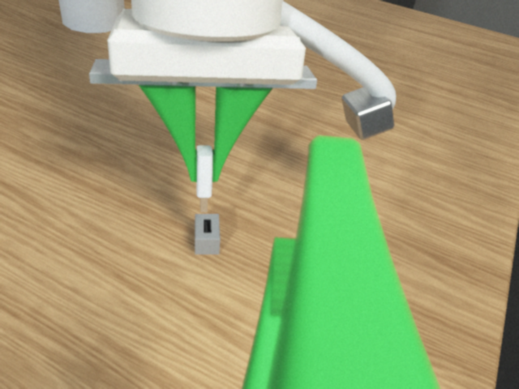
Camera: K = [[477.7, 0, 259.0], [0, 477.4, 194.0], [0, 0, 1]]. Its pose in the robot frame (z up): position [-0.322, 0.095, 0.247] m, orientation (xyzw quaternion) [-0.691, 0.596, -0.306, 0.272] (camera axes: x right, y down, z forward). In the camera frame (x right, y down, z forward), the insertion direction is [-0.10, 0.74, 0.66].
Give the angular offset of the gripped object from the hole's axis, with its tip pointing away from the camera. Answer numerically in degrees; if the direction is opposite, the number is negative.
-9.0
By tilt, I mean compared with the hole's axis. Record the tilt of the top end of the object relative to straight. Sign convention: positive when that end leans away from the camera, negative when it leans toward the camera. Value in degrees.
9.0°
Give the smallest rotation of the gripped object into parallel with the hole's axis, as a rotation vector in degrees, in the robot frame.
[2, -9, 0]
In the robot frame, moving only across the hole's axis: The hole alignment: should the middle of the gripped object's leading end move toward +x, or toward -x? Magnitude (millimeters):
0.9 mm -x
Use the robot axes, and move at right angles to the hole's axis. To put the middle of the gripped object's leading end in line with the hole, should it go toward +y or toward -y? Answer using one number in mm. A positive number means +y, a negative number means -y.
-3.1
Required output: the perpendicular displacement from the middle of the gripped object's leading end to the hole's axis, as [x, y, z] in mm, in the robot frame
[-0.9, -3.1, 0.0]
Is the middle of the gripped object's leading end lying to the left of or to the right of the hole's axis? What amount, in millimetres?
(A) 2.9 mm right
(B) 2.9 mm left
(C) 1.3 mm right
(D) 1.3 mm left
B
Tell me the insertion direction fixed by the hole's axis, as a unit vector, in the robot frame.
[0.00, 0.00, -1.00]
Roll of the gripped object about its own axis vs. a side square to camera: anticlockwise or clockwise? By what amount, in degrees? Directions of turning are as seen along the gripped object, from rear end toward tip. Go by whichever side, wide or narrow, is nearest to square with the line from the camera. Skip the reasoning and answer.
3.5 deg anticlockwise
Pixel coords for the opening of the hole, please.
[207, 226]
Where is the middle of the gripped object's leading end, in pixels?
[203, 207]
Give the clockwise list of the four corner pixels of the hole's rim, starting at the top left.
[203, 219], [211, 219], [211, 233], [203, 233]
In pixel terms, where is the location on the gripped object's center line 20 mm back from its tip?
[204, 181]
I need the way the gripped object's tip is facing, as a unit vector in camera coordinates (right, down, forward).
[-0.08, 0.84, 0.54]
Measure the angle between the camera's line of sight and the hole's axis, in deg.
44.1
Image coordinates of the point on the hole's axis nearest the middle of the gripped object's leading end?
[208, 208]
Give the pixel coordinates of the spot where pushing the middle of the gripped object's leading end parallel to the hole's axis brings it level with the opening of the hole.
[203, 224]
